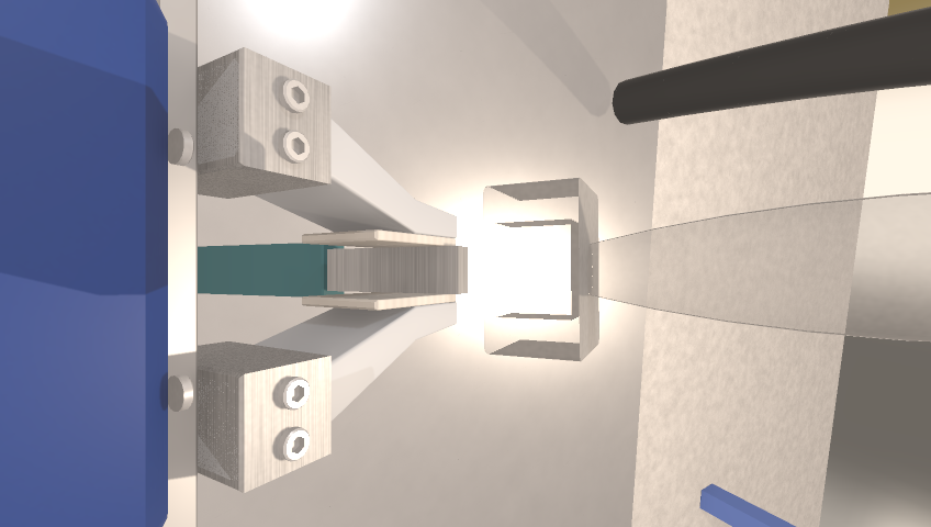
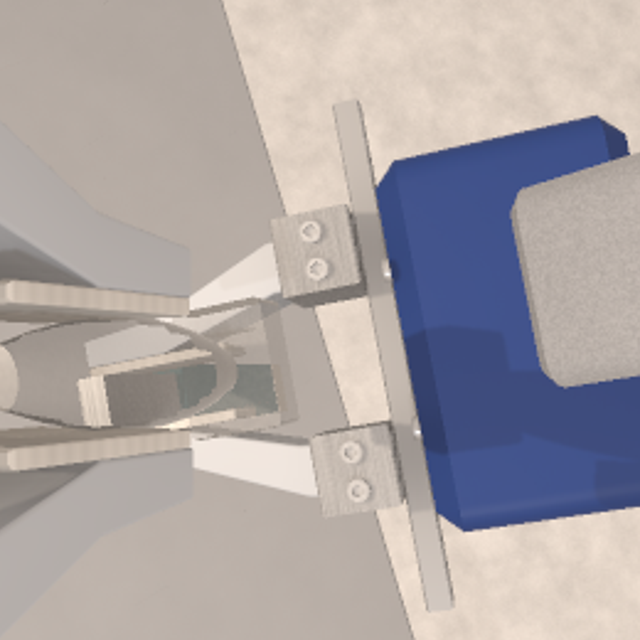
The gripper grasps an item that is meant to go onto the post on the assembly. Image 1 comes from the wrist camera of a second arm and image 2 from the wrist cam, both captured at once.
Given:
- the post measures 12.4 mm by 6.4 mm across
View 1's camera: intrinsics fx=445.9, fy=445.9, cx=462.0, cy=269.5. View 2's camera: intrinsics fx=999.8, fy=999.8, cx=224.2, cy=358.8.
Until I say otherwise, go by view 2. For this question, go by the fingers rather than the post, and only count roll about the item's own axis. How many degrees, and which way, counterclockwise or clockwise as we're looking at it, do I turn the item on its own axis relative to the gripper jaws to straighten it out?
10 degrees clockwise

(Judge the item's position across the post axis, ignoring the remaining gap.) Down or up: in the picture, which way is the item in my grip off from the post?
up

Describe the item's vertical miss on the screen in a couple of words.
Too far up

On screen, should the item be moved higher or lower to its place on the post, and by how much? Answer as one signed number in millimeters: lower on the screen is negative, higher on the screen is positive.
-5.4 mm

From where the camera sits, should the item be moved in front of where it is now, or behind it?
behind
